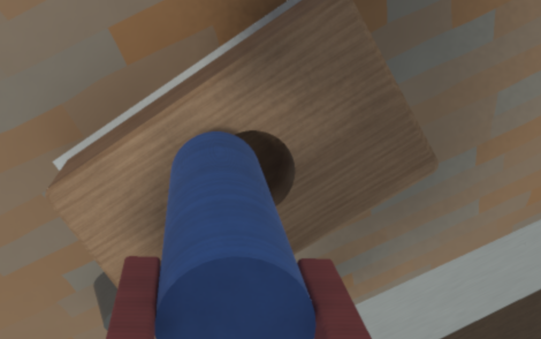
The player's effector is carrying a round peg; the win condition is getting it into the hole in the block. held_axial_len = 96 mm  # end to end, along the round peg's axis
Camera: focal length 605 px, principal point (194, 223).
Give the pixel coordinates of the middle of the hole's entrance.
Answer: (251, 173)
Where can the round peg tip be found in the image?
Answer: (215, 175)
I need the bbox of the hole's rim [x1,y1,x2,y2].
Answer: [207, 130, 294, 214]
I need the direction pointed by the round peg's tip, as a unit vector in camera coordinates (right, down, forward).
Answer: [-0.01, -0.37, 0.93]
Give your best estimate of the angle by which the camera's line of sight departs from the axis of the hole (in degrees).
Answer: 18°
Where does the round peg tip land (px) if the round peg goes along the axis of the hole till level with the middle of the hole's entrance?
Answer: (214, 166)
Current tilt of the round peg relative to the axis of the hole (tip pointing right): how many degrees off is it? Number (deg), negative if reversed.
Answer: 0
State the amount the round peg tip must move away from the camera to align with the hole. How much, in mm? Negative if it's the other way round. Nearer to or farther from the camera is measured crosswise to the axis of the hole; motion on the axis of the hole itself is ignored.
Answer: +5.6
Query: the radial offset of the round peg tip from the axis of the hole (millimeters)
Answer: 13.4 mm
